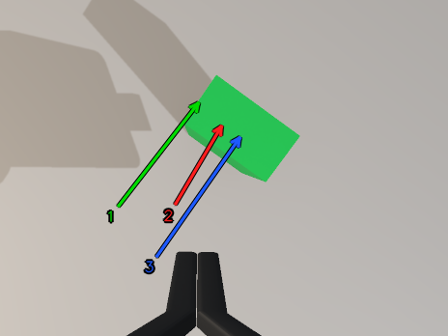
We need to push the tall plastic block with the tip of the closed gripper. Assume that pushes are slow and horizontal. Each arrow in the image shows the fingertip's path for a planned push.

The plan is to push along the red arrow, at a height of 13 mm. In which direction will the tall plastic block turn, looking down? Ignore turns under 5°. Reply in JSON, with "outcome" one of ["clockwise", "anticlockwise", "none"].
{"outcome": "clockwise"}

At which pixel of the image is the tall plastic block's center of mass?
(232, 135)
